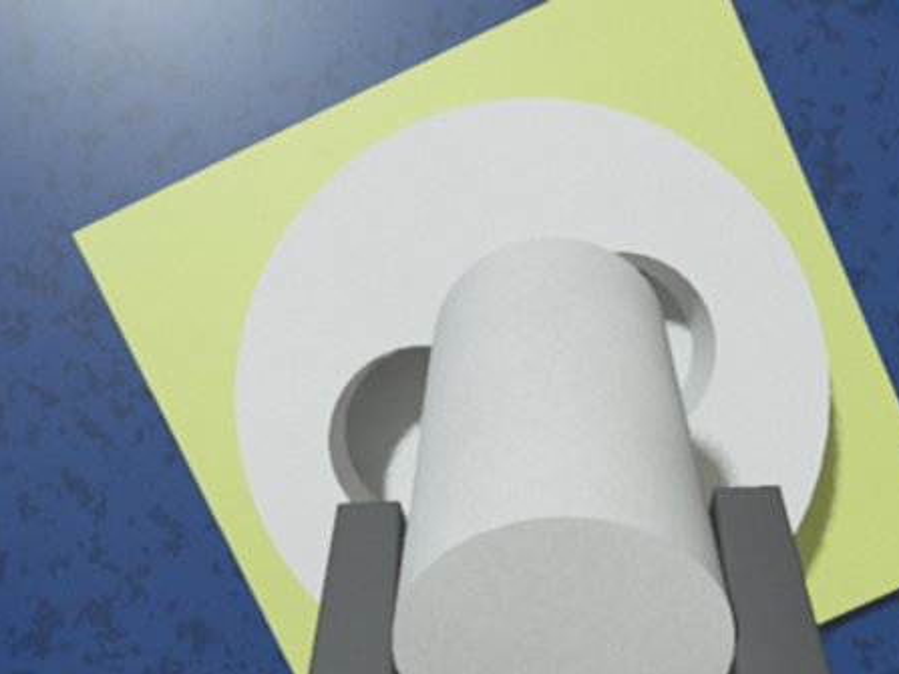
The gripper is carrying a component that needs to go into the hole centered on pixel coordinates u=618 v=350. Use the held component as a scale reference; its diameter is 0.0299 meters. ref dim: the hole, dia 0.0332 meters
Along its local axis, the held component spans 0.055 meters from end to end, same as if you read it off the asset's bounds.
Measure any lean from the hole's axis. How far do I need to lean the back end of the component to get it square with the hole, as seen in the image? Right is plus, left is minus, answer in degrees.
2°
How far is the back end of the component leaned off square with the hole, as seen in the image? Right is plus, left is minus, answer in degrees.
-2°
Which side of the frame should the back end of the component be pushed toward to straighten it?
Right
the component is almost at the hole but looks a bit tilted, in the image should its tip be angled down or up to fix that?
its tip should be angled down.
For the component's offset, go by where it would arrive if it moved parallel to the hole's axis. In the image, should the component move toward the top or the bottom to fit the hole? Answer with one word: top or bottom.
bottom
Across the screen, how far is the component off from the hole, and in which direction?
14.5 mm to the left
